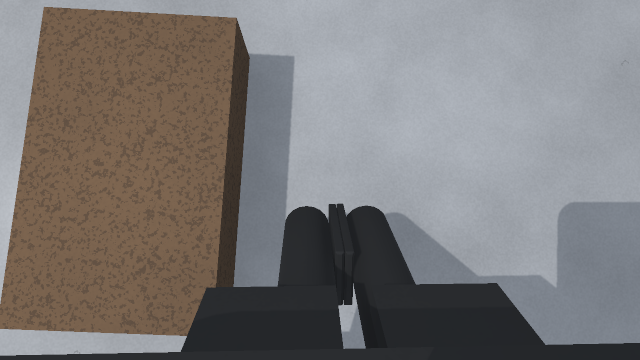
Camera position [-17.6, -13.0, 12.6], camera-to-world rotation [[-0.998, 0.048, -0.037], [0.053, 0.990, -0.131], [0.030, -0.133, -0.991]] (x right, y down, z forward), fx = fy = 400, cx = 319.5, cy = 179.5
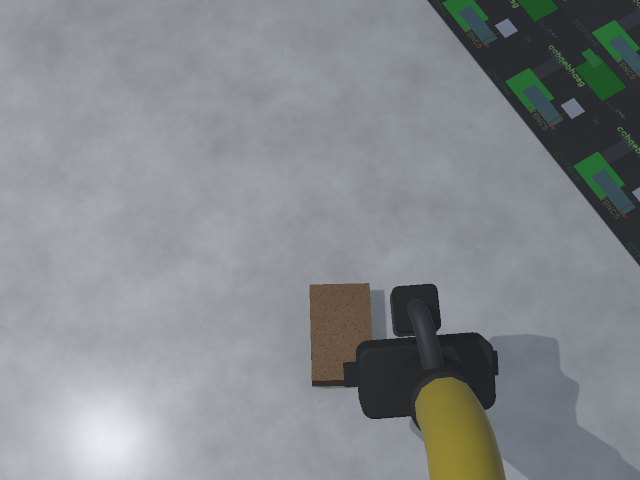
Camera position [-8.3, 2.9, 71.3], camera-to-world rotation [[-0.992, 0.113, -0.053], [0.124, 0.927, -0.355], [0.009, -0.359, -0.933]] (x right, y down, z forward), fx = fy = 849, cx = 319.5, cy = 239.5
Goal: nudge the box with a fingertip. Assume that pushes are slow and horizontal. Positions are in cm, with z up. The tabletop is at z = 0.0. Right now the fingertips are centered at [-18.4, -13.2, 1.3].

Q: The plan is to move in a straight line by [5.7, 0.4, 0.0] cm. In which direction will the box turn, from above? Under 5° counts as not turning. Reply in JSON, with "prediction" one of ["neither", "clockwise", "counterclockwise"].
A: {"prediction": "clockwise"}
